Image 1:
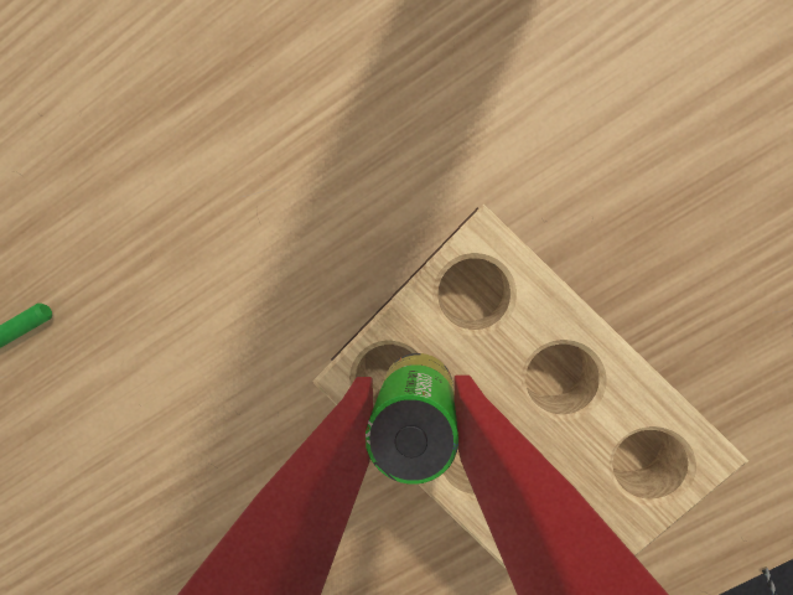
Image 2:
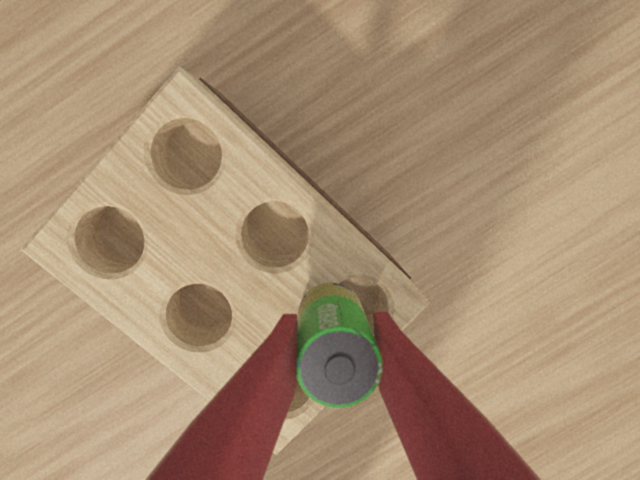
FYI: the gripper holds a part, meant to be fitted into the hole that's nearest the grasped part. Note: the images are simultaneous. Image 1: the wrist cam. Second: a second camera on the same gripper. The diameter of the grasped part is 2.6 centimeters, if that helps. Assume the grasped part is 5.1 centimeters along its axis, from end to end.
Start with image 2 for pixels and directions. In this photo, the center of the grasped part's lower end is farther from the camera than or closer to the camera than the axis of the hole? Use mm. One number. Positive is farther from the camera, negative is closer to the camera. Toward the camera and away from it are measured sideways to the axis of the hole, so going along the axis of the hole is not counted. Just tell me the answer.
-4

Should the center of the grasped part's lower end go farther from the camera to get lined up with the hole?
Yes

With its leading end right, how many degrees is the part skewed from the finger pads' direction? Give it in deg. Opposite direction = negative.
-3

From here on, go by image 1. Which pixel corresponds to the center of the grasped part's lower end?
[418, 386]

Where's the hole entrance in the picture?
[389, 380]

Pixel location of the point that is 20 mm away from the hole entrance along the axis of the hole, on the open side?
[382, 395]

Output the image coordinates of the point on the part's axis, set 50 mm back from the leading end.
[411, 440]

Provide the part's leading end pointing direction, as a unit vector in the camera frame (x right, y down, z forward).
[0.08, -0.12, 0.99]

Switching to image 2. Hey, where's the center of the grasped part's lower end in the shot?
[330, 313]

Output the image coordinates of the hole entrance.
[357, 310]

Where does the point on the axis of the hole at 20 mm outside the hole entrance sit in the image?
[364, 328]

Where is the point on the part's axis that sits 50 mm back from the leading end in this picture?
[339, 368]

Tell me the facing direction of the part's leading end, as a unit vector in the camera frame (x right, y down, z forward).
[-0.03, -0.17, 0.98]

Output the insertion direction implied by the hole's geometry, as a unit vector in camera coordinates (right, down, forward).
[-0.05, -0.19, 0.98]

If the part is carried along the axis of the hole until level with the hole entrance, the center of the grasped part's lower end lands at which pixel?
[329, 309]

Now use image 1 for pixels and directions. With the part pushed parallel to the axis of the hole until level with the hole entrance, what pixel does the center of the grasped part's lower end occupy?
[419, 382]

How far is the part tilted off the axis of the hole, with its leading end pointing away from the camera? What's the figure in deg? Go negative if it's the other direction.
-1
